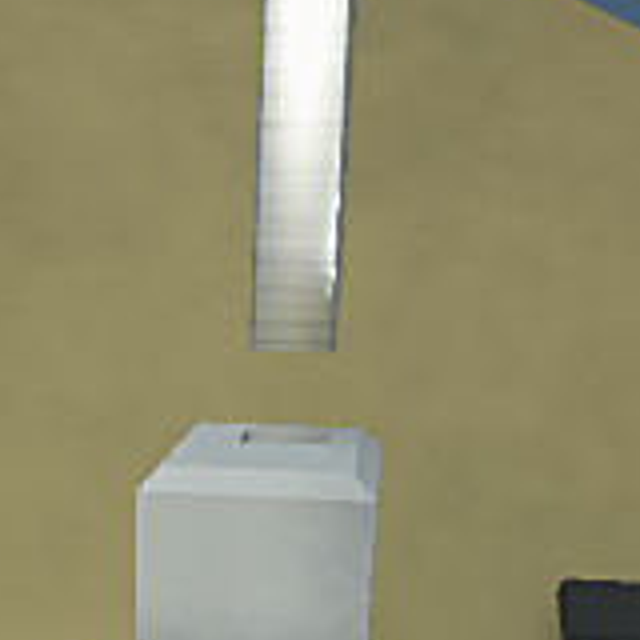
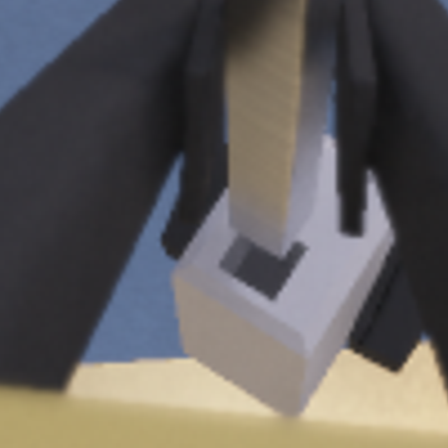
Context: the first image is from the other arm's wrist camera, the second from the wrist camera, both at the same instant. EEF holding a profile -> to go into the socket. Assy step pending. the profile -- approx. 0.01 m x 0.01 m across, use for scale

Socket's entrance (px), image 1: [287, 435]
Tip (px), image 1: [294, 348]
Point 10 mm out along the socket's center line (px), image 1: [290, 354]
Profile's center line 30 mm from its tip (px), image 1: [306, 76]
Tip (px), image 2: [271, 216]
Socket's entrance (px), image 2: [262, 256]
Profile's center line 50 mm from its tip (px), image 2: [279, 95]
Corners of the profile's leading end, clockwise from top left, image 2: [260, 174], [315, 207], [282, 260], [227, 225]
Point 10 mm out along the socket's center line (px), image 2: [263, 238]
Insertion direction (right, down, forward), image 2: [0.09, 0.45, 0.89]
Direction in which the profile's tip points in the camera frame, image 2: [0.09, 0.45, 0.89]
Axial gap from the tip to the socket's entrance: 11 mm
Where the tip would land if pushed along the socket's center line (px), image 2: [270, 237]
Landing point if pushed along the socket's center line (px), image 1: [290, 440]
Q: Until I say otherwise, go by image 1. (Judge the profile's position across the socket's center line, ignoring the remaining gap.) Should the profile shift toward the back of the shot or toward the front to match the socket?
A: Toward the back
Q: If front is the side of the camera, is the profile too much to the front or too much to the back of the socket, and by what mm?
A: Too much to the front, 3 mm.
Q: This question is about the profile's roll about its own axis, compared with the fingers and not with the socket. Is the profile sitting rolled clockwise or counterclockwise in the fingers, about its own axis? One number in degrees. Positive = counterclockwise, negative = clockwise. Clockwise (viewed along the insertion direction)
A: -28
